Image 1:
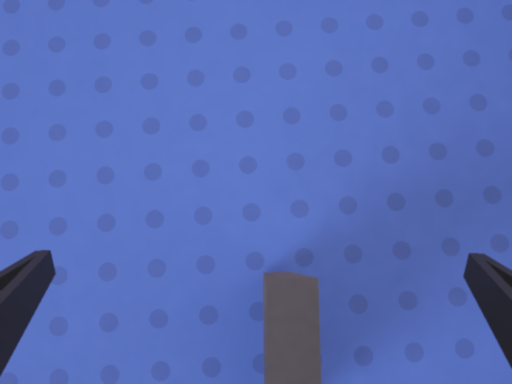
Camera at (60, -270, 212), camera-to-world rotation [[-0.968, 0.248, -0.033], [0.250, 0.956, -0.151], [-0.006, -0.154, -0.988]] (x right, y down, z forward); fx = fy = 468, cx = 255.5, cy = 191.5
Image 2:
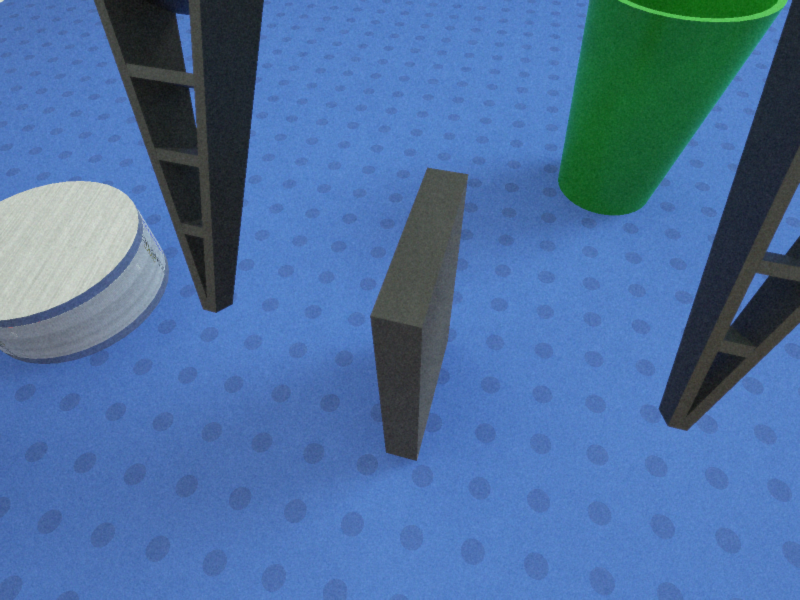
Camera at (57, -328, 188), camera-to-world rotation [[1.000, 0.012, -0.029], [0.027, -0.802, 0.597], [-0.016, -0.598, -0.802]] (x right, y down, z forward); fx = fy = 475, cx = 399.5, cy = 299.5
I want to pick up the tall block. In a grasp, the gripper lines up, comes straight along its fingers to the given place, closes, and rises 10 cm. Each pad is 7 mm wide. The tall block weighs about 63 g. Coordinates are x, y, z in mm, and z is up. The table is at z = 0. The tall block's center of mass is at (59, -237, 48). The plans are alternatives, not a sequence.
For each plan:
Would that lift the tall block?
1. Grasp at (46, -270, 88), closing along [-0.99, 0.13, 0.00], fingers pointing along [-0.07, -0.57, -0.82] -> Yes
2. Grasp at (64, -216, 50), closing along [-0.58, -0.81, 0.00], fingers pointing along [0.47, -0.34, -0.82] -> No
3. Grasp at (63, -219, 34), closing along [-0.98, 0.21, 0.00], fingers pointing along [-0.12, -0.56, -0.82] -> Yes
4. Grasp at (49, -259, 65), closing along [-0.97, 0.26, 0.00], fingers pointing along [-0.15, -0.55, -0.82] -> Yes
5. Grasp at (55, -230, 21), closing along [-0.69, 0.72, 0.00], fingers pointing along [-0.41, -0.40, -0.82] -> Yes
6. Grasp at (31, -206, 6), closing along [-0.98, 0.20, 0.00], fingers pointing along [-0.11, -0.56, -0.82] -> No
